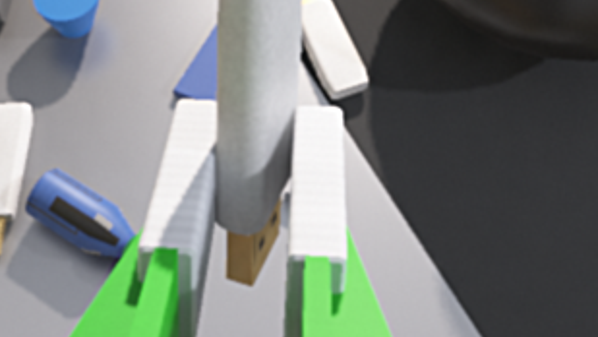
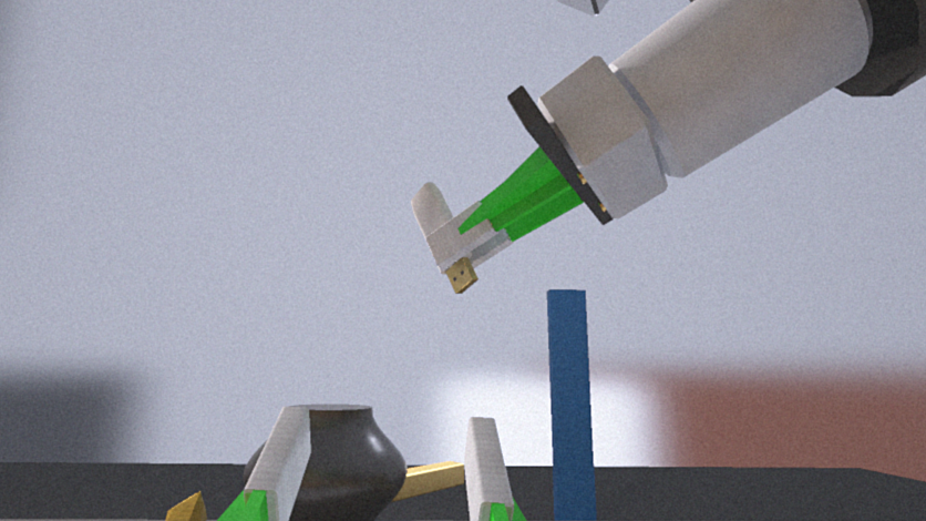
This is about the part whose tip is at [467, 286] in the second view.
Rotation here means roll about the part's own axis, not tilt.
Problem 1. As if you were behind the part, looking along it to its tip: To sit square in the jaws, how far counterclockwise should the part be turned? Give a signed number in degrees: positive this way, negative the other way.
17

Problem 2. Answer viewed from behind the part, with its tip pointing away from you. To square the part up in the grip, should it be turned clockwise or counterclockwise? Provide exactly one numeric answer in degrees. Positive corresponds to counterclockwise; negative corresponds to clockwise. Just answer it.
17
